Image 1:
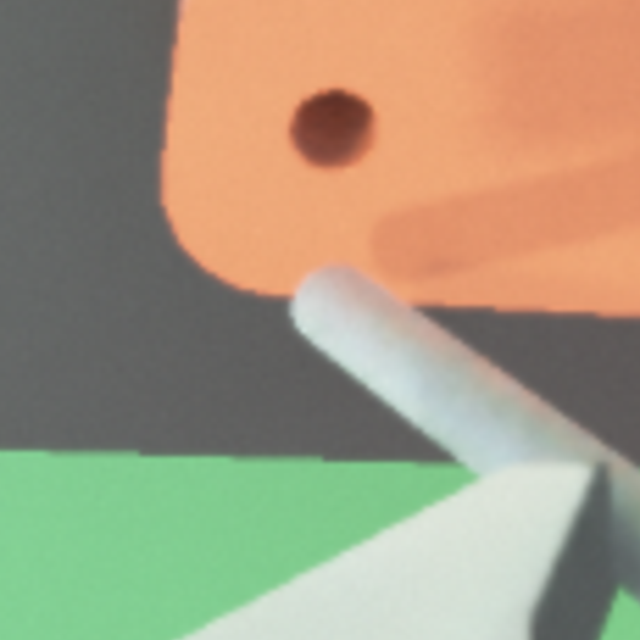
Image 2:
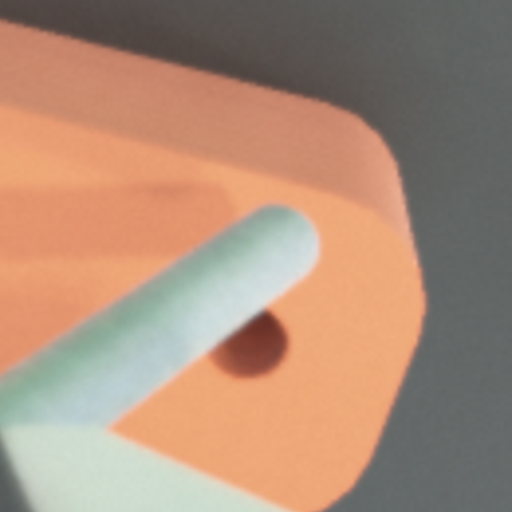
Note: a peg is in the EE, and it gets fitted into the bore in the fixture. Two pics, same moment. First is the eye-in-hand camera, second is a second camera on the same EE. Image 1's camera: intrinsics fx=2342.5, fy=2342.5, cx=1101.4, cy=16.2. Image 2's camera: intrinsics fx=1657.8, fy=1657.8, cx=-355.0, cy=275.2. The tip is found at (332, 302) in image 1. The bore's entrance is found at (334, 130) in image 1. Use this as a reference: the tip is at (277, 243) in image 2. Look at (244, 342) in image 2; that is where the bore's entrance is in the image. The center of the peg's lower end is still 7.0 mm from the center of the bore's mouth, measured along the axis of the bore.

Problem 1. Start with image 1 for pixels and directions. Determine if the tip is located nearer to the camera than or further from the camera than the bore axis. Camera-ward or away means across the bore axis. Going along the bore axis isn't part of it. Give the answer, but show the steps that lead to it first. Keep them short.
Image 1: tip at (332, 302), bore at (334, 130)
Image 2: tip at (277, 243), bore at (244, 342)
Let g be the gap along the axis, d the offset away from image 1's camera, and s the offset to the right in image 1
s ≈ -1.2 mm
In image 1 it looks 12.1 mm out along the axis: 0.31 g + 0.95 d + 0.01 s = 12.1
In image 2 it looks -7.1 mm out along the axis: 0.36 g - 0.93 d - 0.05 s = -7.1
Solving: g = 7.1 mm, d = 10.4 mm
=> Further
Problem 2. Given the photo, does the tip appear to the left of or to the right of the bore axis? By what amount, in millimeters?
1.2 mm left
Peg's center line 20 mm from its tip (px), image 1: (454, 394)
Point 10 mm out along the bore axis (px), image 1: (339, 175)
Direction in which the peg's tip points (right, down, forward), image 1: [-0.63, -0.21, 0.74]
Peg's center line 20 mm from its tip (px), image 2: (155, 329)
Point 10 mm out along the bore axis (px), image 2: (241, 394)
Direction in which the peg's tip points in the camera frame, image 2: [0.65, -0.28, 0.71]
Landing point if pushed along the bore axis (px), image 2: (278, 213)
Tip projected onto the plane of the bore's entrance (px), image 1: (329, 267)
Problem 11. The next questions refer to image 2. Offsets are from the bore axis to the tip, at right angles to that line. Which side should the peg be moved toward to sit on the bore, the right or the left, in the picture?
left
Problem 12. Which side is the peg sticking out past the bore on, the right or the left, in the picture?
right
